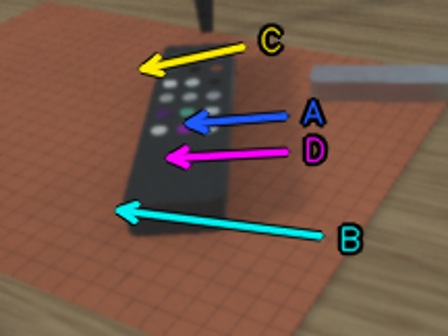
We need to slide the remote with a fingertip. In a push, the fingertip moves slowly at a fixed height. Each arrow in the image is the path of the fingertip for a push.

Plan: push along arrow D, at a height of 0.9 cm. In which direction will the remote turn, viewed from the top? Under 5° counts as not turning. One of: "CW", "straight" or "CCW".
CW
